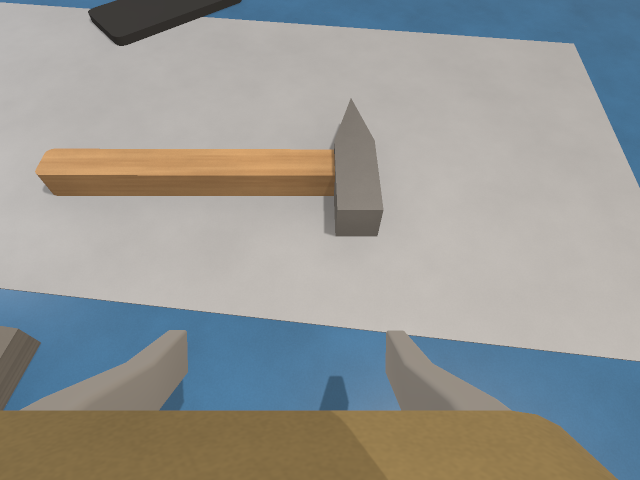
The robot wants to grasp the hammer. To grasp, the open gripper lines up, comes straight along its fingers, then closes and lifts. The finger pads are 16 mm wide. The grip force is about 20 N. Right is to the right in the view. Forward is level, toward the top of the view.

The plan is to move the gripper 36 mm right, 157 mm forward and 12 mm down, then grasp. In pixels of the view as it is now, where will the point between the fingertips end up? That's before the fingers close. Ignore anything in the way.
[359, 101]

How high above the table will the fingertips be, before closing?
51 mm

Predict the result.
The fingers miss it, and close on air.
